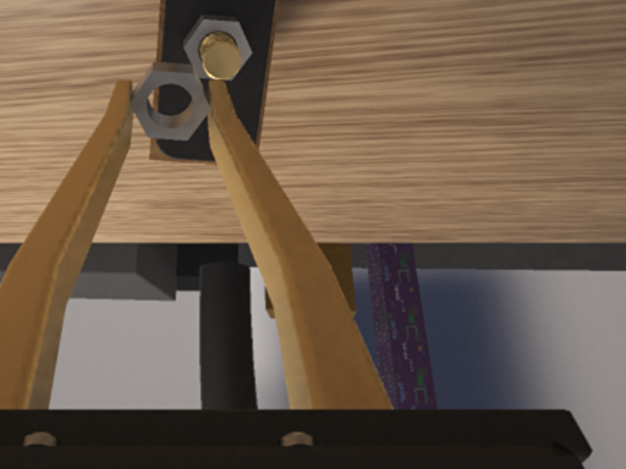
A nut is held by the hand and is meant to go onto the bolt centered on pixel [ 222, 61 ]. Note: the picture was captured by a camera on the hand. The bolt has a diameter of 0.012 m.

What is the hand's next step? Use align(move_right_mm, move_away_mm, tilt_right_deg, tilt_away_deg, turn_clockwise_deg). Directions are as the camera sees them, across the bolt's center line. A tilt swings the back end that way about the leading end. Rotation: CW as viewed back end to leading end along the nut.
align(16.5, -5.6, 0, 0, 0)
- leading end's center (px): [170, 95]
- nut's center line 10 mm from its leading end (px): [170, 106]
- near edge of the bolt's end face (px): [219, 42]
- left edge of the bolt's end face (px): [202, 64]
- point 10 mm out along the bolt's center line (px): [225, 69]
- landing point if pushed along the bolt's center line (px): [170, 88]
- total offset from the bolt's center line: 17 mm
